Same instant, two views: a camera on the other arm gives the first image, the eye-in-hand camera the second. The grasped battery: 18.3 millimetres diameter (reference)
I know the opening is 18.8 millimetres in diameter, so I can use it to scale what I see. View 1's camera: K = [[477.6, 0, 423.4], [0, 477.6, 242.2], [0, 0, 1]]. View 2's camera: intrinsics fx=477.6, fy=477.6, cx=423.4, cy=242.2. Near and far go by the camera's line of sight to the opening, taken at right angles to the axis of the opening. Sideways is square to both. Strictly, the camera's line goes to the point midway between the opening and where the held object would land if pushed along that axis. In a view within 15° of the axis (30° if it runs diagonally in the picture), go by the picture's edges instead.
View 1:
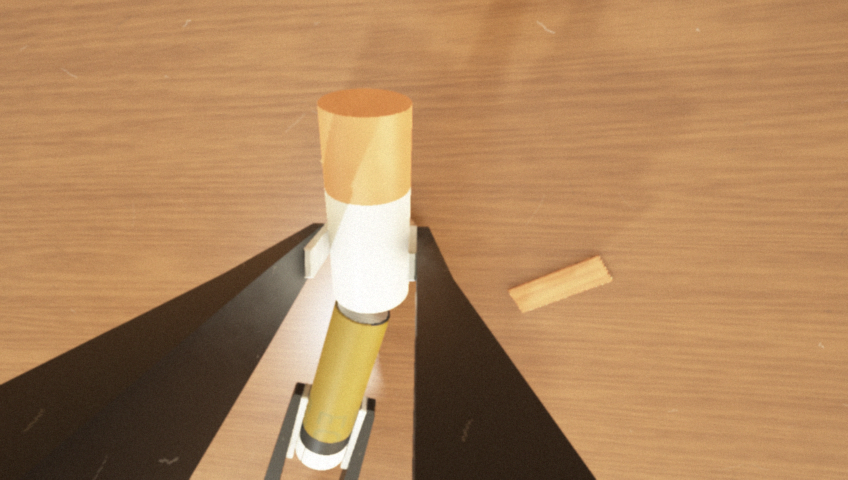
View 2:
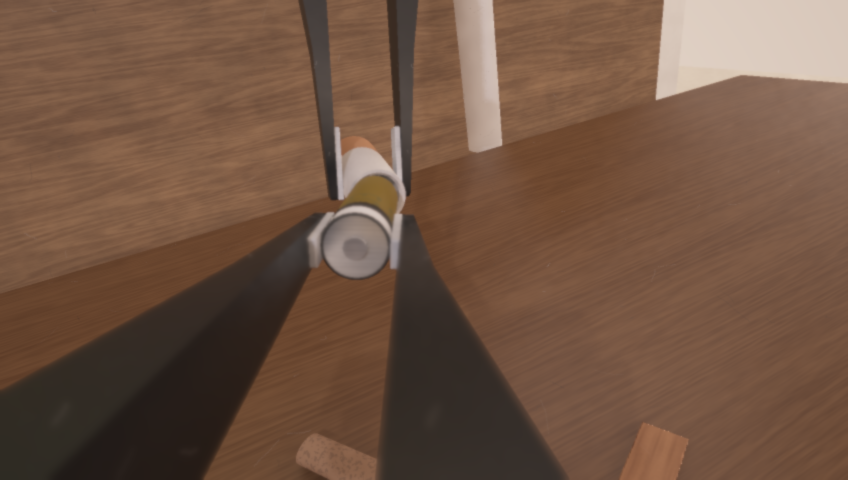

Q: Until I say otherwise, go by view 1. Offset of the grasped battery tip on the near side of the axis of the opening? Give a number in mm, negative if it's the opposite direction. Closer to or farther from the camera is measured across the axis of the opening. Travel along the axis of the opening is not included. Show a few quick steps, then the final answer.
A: View 1: tip at (363, 307), opening at (371, 288)
View 2: tip at (374, 199), opening at (377, 197)
Let g be the gap along the axis, d the offset away from view 1's camera, and s the offset to the right in view 1
s ≈ -2.8 mm
In view 1 it looks 6.1 mm out along the axis: 0.78 g - 0.63 d - 0.01 s = 6.1
In view 2 it looks -0.2 mm out along the axis: 0.38 g + 0.74 d + 0.55 s = -0.2
Solving: g = 6.5 mm, d = -1.5 mm
So: 1.5

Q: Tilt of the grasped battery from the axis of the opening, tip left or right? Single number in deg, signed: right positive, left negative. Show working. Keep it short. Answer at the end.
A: Tip at (363, 307)
50 mm back along its center line: (328, 420)
If it were straight, that would be at (367, 407)
The difference has a component of 38.4 px left
At about 2.73 px/mm, that's 38.4 / 2.73 = 14.1 mm
Its tail end leans asin(14.1 / 50) = 16° that way, so its tip points right
So: 16

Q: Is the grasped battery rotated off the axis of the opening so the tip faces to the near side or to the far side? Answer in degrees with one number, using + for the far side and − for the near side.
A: 7

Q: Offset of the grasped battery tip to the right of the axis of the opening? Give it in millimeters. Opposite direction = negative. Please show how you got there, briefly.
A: Tip at (363, 307), opening at (371, 288)
Gap along the axis ≈ 6.6 mm
Pushed straight in, it lands at (362, 291)
Its miss has a component of 8.8 px left
Scale that way ≈ 3.19 px/mm
Offset = 8.8 / 3.19 = 2.8 mm
So: -2.8
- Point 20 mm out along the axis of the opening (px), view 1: (372, 334)
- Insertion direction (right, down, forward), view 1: [0.04, -0.83, -0.55]
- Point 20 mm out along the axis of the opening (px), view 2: (388, 215)
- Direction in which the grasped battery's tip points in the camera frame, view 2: [-0.03, -0.28, 0.96]
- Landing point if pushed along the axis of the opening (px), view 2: (371, 193)
